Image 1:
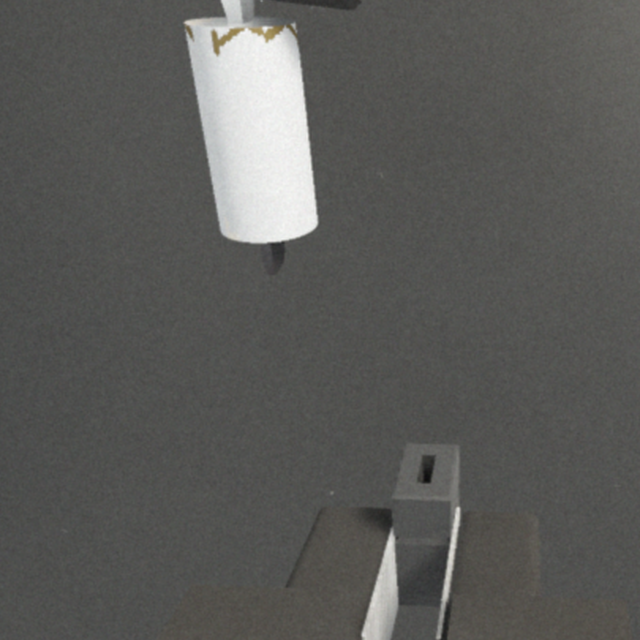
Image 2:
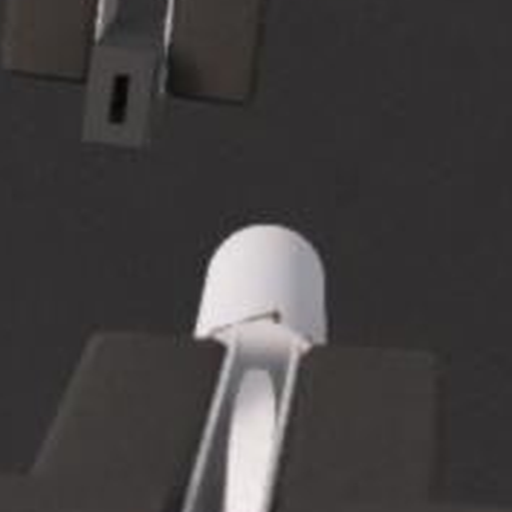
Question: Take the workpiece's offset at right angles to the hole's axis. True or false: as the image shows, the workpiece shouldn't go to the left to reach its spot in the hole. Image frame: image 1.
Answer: True
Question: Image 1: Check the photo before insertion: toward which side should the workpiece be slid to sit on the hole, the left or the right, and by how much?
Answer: The right, 19.4 mm
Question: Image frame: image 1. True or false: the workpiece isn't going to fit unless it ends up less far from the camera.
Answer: True
